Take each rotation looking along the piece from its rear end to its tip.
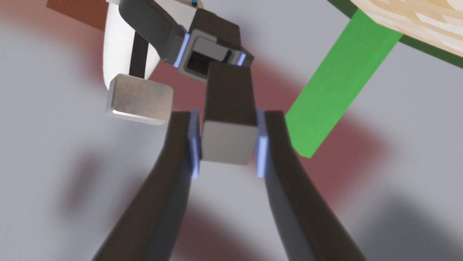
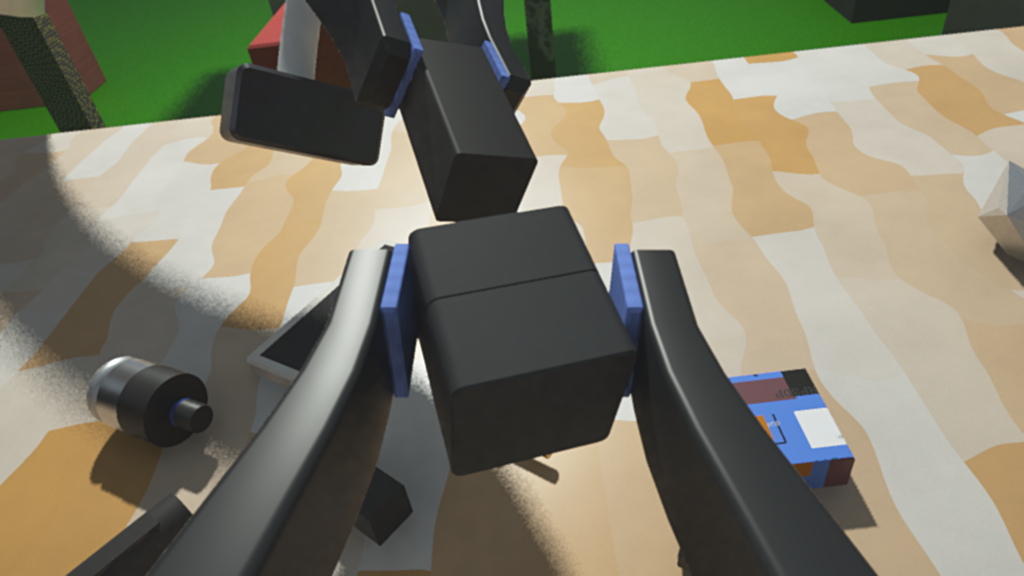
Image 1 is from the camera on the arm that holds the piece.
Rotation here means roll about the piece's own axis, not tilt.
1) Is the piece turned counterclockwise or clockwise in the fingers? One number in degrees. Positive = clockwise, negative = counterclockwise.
10
